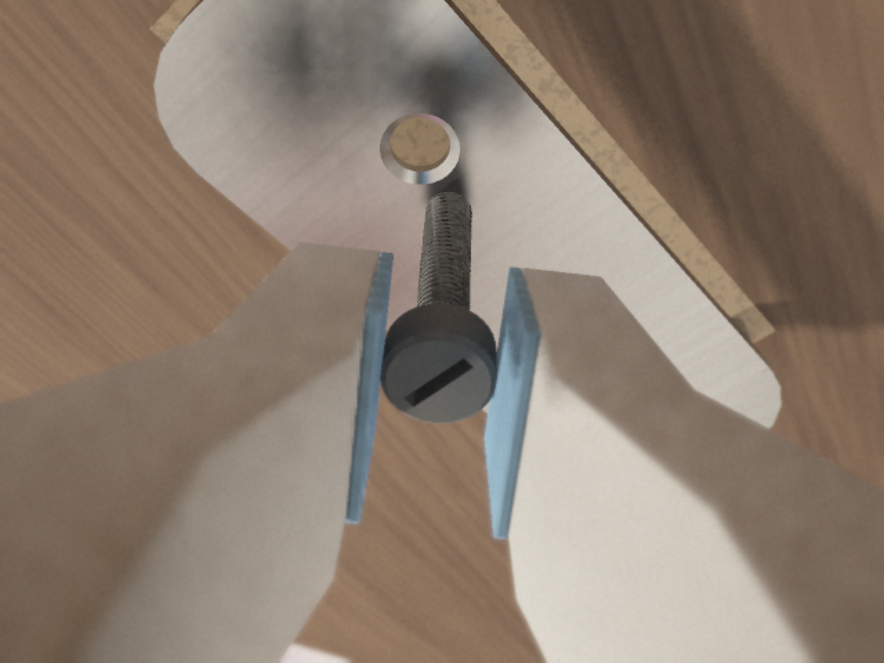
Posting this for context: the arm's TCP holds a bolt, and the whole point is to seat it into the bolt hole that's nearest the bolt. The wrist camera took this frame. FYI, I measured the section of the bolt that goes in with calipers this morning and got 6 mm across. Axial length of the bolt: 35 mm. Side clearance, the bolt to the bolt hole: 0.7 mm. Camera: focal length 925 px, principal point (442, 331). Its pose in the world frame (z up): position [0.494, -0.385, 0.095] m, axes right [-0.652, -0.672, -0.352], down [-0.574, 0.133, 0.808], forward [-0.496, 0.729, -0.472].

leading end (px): (448, 211)
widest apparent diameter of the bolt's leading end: 45 px
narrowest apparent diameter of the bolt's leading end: 40 px
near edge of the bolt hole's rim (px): (419, 121)
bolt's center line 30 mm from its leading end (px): (440, 353)
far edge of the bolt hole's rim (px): (420, 176)
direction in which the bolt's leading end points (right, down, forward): [0.04, -0.58, 0.81]
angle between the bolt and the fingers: 16.8°
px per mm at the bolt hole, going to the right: 8.2
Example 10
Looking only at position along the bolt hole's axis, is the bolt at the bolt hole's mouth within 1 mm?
yes
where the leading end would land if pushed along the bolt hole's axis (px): (448, 209)
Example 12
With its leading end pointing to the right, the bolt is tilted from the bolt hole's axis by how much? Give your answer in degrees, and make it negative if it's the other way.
+2.3
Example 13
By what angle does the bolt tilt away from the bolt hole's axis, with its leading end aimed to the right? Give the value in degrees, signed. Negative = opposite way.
+2.3
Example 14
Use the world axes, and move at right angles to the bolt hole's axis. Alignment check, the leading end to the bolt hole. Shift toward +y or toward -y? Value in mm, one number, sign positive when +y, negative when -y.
-3
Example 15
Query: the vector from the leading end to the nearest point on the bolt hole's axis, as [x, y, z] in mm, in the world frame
[8.9, -2.5, -1.4]
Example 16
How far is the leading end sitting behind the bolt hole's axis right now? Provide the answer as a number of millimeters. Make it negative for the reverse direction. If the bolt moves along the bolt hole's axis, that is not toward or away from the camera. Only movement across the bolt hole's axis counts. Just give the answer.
+9
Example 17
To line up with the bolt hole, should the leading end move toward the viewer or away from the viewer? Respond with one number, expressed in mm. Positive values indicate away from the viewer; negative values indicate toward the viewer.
-9
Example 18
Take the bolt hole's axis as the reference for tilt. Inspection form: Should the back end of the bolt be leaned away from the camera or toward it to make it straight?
The back end should be leaned 4.6° away from the camera.
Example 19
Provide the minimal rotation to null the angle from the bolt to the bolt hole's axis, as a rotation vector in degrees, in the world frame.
[-1, -4, -2]
